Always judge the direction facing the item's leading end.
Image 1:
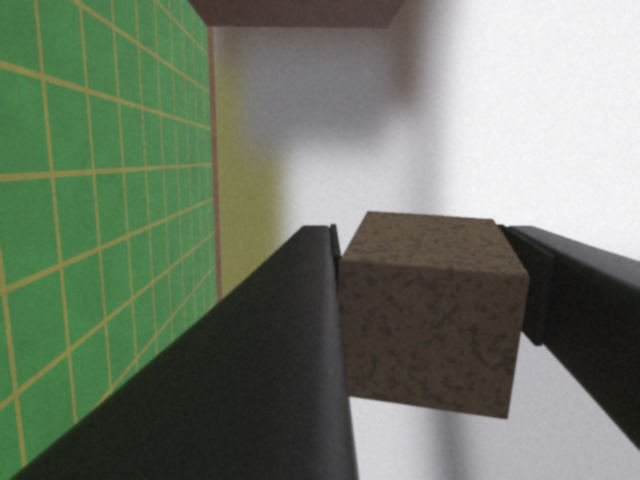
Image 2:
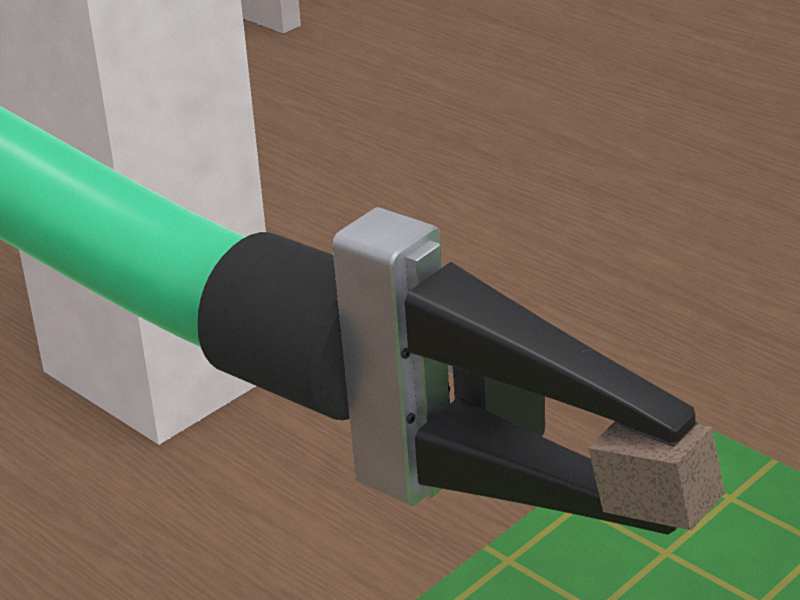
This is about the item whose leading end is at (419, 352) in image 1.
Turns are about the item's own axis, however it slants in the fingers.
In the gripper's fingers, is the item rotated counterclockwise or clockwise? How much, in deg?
counterclockwise, 12°
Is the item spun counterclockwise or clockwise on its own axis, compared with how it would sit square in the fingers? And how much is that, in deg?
counterclockwise, 12°
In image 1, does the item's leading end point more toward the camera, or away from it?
away
